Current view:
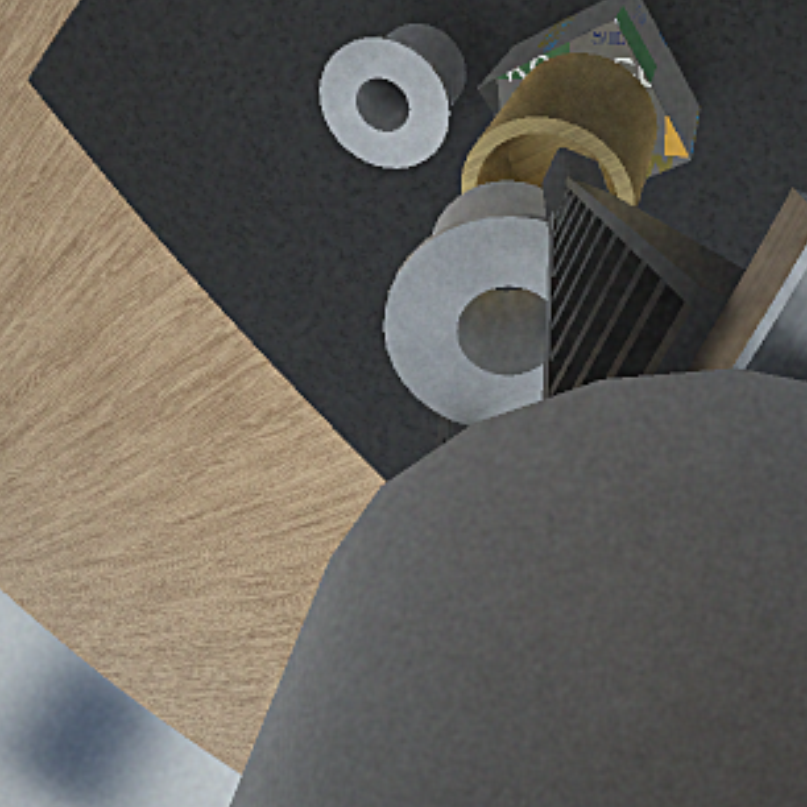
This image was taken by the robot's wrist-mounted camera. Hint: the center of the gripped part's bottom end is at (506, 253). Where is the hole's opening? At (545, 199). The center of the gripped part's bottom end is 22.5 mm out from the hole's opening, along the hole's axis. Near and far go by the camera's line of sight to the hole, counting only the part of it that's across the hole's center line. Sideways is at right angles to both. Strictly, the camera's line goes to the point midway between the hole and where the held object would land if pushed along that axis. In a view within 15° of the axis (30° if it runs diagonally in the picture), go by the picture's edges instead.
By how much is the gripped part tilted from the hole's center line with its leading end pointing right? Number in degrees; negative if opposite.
-12
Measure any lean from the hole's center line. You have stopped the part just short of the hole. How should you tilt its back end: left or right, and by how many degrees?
Left, 12°
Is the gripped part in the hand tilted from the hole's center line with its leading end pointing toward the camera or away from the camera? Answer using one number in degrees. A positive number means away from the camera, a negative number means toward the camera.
14
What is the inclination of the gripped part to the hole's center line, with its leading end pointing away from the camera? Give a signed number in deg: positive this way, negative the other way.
14
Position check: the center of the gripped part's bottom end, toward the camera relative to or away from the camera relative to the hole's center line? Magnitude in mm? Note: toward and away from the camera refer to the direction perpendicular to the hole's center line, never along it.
Away, 2.4 mm
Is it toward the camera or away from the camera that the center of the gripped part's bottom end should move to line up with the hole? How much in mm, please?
Toward, 2.4 mm
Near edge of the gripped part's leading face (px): (535, 186)
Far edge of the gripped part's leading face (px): (479, 315)
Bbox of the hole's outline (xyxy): [476, 132, 617, 261]
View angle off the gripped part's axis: 25 degrees
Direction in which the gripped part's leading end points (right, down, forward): [0.00, -0.44, 0.90]
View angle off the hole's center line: 32 degrees
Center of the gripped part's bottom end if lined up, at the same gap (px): (521, 250)
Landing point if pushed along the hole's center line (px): (532, 202)
